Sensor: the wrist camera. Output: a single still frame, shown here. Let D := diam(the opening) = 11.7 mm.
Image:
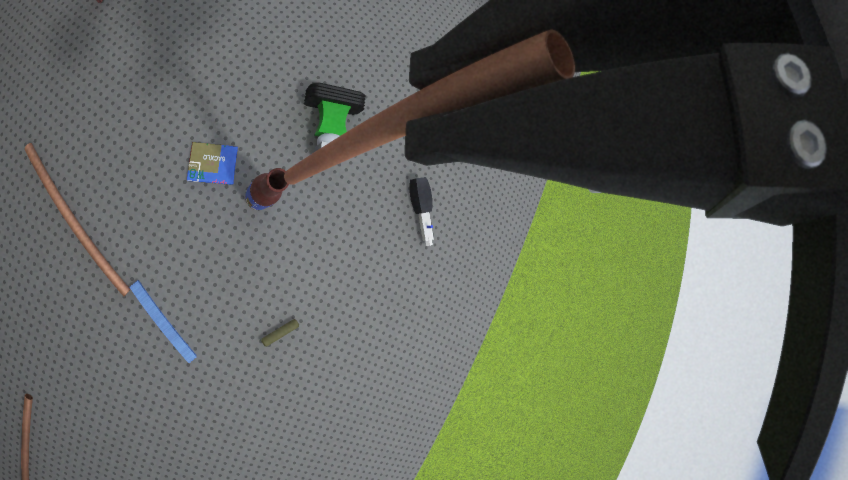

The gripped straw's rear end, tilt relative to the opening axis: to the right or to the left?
right
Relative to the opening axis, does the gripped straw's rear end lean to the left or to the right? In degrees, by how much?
right, 2 deg
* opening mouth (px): (278, 179)
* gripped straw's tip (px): (291, 176)
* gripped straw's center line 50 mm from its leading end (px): (321, 160)
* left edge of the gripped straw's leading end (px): (284, 176)
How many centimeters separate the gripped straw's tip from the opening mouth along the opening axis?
Hard to tell from nearly end-on: about 1.20 to 3.50 cm. A side view would settle it.
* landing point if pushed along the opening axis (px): (284, 181)
